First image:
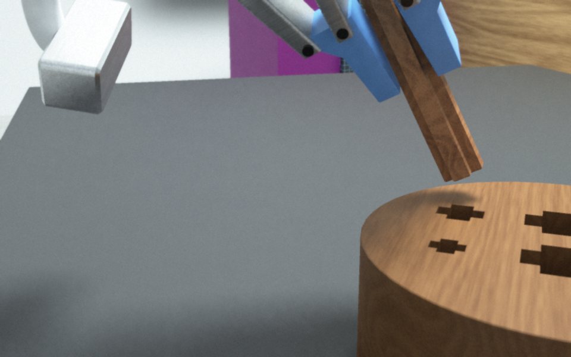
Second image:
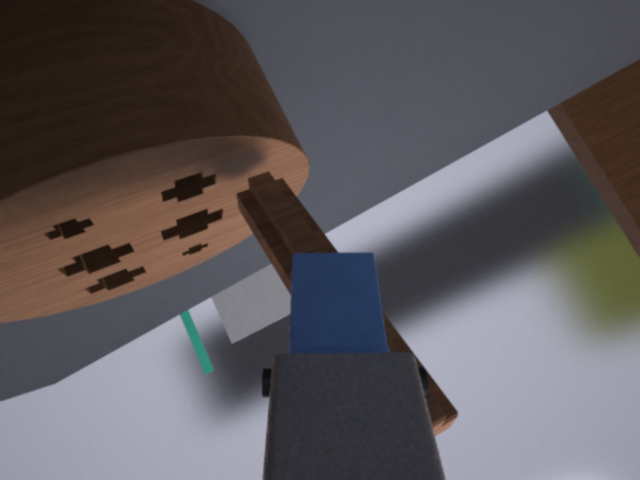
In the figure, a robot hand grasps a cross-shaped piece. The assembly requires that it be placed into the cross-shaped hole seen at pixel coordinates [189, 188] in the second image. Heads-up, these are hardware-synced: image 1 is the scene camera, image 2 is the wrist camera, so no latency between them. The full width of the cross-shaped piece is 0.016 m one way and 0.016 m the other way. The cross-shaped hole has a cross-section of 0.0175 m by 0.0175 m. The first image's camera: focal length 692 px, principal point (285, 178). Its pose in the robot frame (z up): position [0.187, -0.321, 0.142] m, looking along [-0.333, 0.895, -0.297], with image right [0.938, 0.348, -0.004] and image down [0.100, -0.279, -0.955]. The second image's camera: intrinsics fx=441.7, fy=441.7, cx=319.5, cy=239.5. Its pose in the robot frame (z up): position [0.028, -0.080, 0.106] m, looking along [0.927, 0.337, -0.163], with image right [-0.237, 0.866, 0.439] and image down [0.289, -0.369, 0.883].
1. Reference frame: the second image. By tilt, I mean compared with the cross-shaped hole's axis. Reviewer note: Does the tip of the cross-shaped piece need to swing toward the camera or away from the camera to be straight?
The tip needs to swing 27° toward the camera.
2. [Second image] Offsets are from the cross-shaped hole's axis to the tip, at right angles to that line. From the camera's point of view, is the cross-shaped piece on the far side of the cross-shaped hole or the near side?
The far side
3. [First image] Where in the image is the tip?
(464, 173)
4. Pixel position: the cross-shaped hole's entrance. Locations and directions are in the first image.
(460, 212)
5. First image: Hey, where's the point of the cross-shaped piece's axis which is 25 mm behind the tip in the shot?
(439, 118)
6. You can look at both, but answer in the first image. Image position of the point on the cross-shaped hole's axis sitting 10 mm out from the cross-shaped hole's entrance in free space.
(462, 187)
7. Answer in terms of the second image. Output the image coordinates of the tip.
(260, 192)
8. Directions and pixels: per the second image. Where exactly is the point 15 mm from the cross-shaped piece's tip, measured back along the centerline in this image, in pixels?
(279, 222)
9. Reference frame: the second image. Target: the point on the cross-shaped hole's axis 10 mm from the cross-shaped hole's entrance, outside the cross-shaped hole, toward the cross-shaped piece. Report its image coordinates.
(202, 216)
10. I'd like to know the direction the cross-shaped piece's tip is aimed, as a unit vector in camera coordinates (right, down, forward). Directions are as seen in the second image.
[-0.48, -0.66, 0.58]
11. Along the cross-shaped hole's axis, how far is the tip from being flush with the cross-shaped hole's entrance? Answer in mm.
10 mm
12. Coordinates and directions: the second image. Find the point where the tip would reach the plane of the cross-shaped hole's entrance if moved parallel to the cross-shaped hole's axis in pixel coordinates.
(247, 167)
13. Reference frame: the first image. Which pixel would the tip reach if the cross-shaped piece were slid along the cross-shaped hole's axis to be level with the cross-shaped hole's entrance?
(462, 196)
